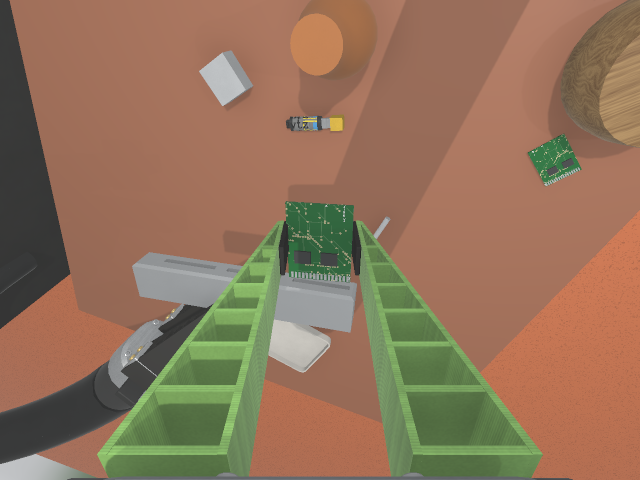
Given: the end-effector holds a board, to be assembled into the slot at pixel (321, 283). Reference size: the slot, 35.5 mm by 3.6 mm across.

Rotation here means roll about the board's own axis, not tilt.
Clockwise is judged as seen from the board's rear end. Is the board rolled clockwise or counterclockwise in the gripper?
Clockwise
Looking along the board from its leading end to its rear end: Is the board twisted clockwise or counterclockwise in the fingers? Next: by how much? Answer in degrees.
9° counterclockwise
